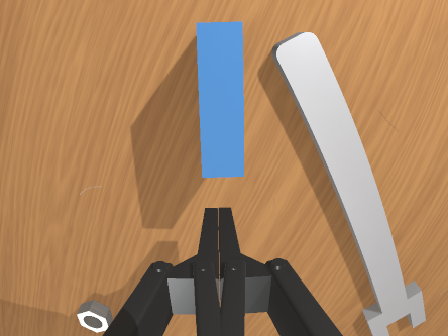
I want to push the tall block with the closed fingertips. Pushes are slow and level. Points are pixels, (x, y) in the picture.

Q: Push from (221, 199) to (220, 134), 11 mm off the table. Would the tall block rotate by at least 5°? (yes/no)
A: no
